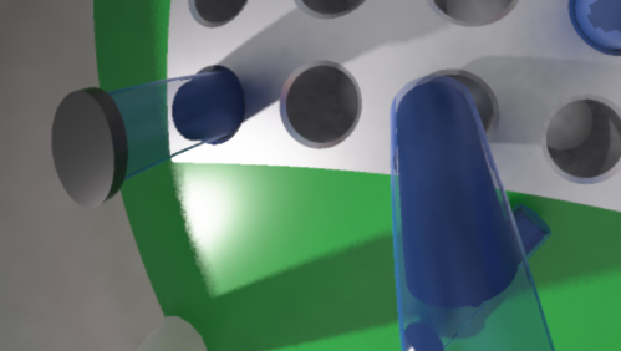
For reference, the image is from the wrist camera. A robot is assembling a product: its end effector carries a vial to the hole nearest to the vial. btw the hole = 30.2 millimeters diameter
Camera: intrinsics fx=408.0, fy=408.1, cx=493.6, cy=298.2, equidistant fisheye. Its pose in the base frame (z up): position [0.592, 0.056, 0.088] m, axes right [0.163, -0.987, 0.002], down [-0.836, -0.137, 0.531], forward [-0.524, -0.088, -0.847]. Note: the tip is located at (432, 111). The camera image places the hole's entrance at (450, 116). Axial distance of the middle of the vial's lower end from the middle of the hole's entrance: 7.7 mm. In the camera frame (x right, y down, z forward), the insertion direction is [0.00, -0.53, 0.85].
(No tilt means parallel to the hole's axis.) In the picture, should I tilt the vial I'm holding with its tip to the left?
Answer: No

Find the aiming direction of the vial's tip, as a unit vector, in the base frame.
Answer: [0.37, 0.26, -0.89]

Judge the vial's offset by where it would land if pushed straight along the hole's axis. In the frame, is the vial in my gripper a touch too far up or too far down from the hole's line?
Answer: up

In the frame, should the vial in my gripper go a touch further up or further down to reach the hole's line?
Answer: down

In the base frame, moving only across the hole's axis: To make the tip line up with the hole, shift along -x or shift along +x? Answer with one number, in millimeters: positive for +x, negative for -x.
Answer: -1.8

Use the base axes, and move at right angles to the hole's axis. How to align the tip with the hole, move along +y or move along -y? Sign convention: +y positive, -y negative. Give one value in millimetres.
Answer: -5.7

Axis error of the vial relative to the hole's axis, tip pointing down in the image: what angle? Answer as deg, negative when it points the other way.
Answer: -24

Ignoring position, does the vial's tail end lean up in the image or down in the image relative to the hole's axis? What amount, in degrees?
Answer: 24° down

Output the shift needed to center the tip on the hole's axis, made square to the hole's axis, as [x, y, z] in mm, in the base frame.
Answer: [-1.8, -5.7, 0.0]

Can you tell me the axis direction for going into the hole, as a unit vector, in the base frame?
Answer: [0.00, 0.00, -1.00]

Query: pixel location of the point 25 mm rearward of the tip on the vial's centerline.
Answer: (439, 153)

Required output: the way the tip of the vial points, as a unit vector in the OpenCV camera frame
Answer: [-0.19, -0.82, 0.54]

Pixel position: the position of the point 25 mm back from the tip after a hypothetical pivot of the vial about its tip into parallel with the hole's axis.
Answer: (419, 120)

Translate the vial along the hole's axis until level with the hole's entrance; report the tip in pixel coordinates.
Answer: (435, 109)
